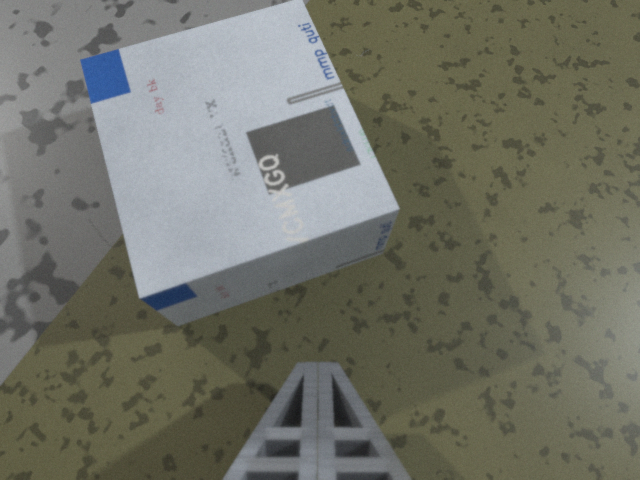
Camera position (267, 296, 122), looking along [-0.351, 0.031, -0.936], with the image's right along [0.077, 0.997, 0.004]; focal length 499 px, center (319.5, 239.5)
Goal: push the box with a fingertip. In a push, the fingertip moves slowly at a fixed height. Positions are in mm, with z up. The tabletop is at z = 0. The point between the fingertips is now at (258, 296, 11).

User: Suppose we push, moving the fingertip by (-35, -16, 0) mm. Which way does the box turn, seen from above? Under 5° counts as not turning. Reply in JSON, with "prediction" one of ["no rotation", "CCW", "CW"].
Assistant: {"prediction": "CW"}
